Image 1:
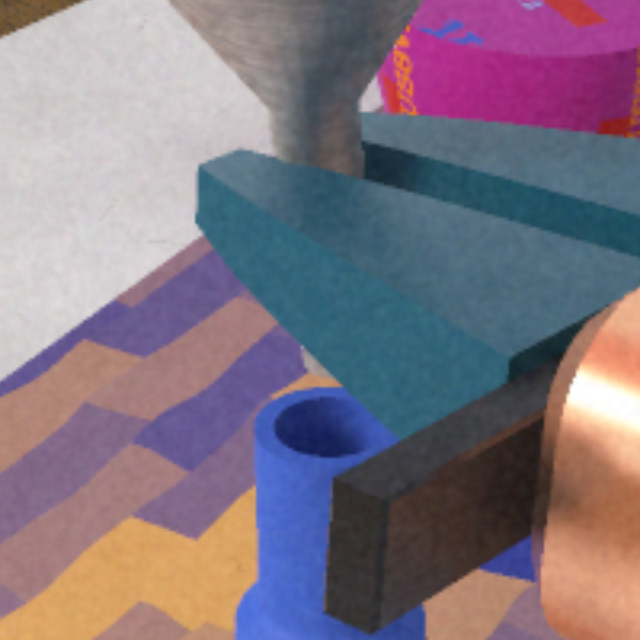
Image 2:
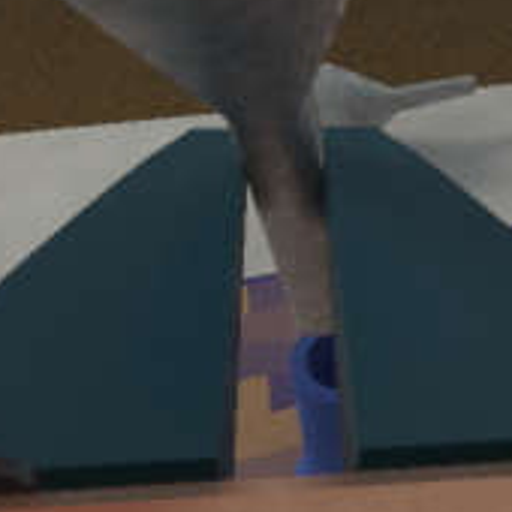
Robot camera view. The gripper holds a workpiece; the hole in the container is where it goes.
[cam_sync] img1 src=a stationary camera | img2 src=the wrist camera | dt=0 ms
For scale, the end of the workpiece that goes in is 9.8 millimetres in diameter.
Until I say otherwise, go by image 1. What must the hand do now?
Tilt the workpiece's top 4.3 degrees right and 4.2 degrees to the far side, pivoting on its tip. Shift the workpiece 1 mm left and 4 mm to the far side. Then push it straight in.
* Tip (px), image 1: [338, 358]
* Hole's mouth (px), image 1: [329, 426]
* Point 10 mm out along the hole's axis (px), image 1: [328, 353]
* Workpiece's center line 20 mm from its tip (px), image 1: [323, 206]
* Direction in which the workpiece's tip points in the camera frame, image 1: [0.00, 0.73, 0.68]
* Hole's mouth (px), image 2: [349, 356]
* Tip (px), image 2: [323, 314]
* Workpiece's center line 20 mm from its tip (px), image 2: [290, 196]
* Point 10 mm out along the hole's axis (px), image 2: [343, 305]
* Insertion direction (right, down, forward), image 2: [0.06, 0.86, 0.50]
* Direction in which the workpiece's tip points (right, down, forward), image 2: [0.16, 0.85, 0.50]
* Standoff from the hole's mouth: 12 mm
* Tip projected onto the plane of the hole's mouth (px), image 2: [331, 377]
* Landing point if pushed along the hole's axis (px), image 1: [338, 448]
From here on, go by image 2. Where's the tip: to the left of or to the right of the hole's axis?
Left
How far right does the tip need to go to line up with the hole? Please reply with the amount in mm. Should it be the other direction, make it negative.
3
